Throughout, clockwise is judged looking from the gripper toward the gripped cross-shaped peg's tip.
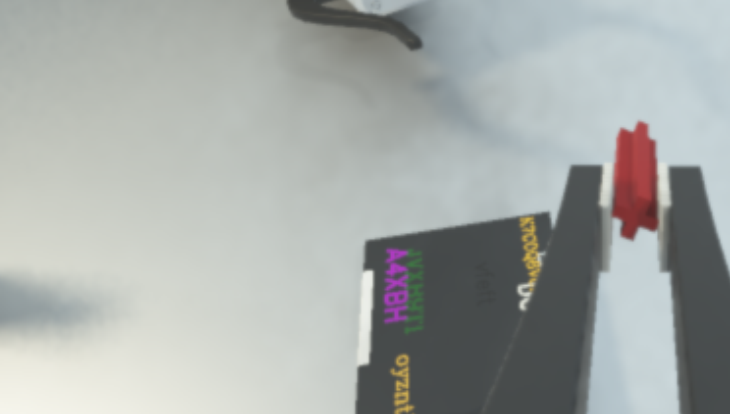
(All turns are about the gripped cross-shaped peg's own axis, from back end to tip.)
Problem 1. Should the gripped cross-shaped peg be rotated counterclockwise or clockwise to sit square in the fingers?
Counterclockwise
